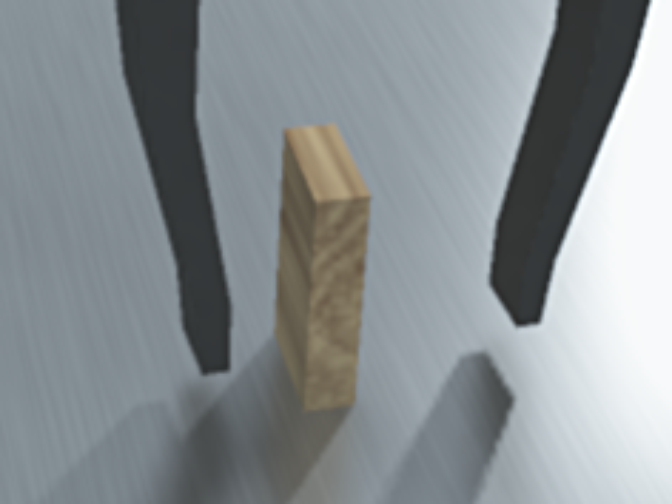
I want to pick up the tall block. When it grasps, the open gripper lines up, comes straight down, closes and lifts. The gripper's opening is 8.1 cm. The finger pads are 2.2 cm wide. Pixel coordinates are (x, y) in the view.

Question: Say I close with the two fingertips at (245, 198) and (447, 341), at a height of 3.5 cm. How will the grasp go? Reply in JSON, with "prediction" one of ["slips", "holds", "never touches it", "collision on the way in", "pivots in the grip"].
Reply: {"prediction": "holds"}
